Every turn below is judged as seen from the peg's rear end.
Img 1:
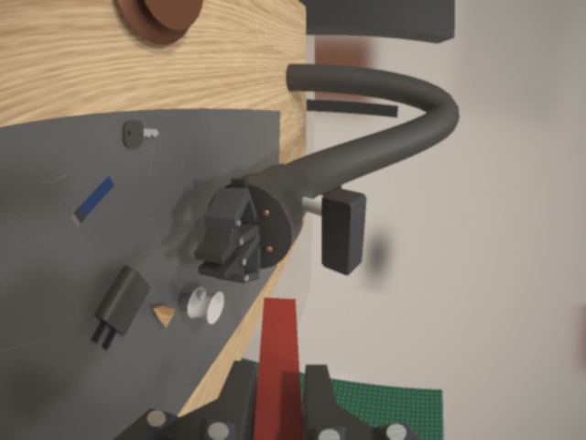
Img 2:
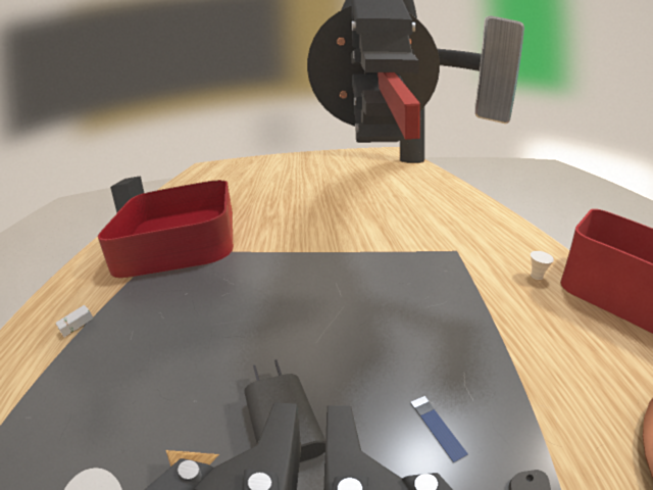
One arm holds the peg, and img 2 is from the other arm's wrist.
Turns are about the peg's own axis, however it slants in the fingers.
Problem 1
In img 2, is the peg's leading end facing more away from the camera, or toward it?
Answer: Toward
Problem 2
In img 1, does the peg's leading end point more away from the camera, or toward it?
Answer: Away
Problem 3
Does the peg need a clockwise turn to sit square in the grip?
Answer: No
